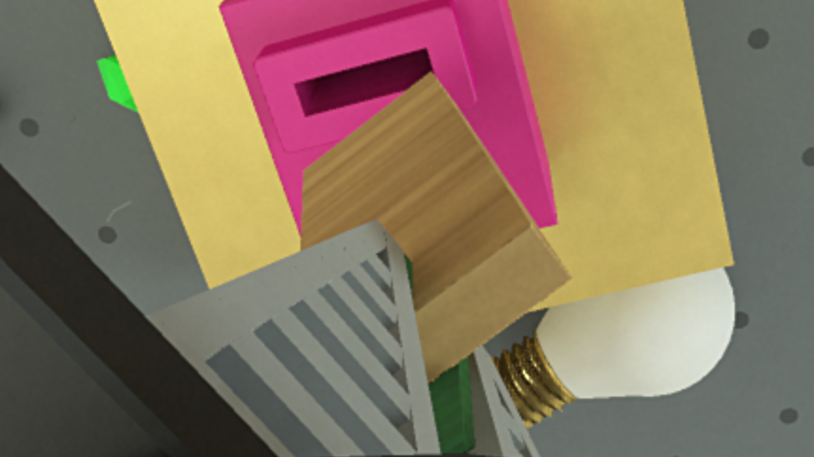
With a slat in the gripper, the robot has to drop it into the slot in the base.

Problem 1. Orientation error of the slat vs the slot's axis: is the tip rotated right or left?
left
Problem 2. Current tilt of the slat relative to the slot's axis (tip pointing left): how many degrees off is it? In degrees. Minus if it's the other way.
5
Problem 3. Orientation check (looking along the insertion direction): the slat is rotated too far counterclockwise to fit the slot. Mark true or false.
True
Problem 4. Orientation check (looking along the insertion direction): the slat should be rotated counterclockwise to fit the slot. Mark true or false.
False
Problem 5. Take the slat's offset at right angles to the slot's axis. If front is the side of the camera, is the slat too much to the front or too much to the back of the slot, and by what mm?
Too much to the front, 3.4 mm.
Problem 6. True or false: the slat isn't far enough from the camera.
True
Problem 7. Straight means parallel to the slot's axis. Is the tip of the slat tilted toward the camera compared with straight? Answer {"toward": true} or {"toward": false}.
{"toward": false}
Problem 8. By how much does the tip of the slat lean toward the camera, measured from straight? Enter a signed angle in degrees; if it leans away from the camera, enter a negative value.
-9°
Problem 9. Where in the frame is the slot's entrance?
(364, 82)
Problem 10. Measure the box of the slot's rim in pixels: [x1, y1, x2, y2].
[293, 47, 436, 117]
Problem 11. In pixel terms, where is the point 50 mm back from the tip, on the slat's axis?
(399, 214)
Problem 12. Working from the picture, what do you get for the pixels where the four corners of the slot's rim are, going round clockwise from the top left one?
(293, 83), (426, 47), (436, 82), (304, 117)
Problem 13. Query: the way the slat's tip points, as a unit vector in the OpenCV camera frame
[-0.09, -0.30, 0.95]
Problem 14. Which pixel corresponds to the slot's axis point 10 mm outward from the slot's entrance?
(360, 97)
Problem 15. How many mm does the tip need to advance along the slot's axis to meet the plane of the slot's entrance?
38.7 mm
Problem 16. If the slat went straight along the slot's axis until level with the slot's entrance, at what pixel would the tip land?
(394, 74)
